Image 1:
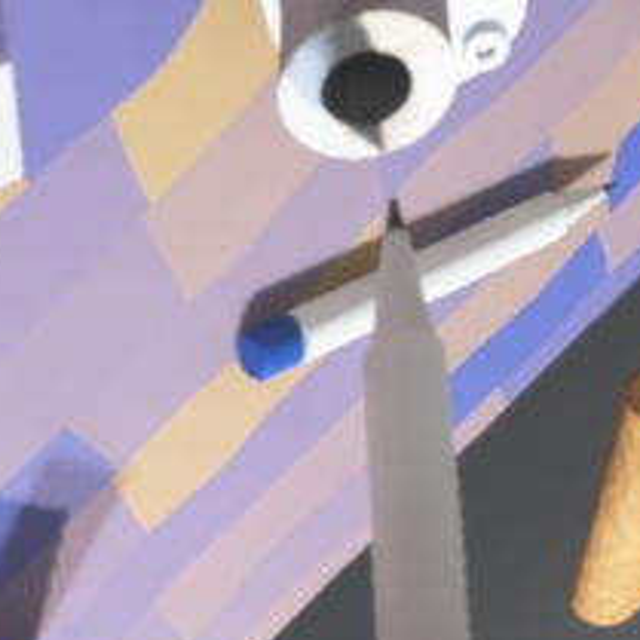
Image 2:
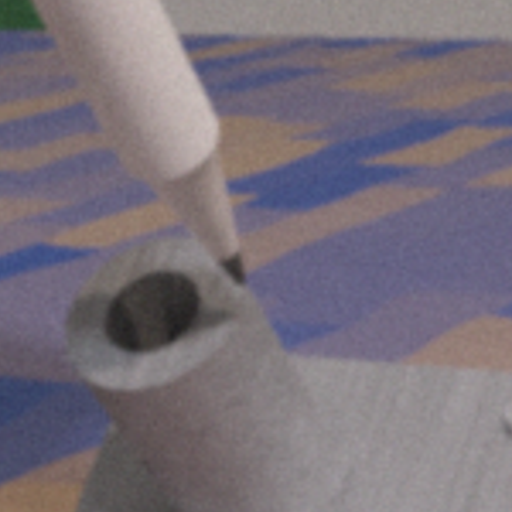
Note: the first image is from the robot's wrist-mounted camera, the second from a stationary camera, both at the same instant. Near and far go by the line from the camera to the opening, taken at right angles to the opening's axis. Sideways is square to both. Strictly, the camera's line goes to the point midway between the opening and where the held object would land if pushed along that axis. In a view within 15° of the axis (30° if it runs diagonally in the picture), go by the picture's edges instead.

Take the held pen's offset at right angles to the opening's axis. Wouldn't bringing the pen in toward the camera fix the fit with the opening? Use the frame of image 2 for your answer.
No
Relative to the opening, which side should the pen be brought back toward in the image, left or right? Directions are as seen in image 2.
Left
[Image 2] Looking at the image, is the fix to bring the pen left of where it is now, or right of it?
The fix is to bring it left.
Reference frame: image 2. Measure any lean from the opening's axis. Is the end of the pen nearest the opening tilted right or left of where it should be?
left
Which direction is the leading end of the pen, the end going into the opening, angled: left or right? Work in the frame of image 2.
left
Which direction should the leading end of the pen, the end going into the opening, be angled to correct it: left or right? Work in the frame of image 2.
right
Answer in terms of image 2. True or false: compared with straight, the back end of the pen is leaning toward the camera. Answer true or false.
true
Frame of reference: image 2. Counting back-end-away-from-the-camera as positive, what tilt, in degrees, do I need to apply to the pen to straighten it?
1.6 degrees
